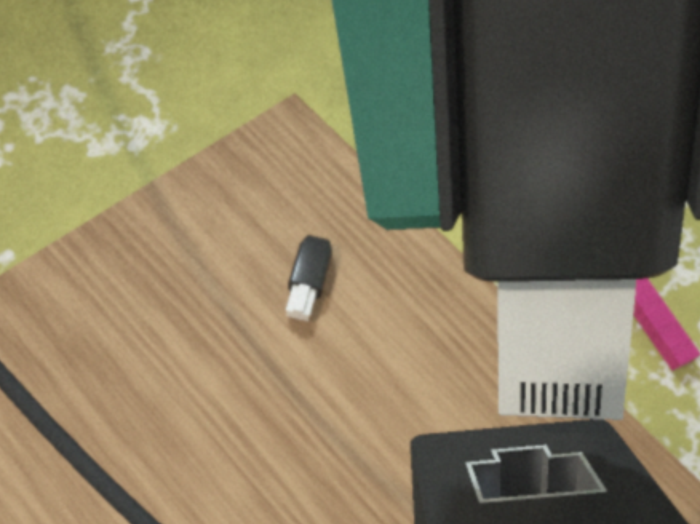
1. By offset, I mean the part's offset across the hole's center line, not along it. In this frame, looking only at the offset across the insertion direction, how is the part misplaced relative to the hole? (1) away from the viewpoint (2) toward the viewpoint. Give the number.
1

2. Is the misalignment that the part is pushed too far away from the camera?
Yes

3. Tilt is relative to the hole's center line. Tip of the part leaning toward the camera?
No

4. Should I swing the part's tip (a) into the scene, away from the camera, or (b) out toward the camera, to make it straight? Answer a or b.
b

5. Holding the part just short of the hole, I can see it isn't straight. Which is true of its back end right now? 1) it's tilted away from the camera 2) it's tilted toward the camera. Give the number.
2

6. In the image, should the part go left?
Yes

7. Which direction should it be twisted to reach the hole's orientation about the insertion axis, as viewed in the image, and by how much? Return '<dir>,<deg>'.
counterclockwise,18

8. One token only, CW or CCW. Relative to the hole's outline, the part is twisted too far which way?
CW

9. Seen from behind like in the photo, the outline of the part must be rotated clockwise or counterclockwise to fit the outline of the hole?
counterclockwise
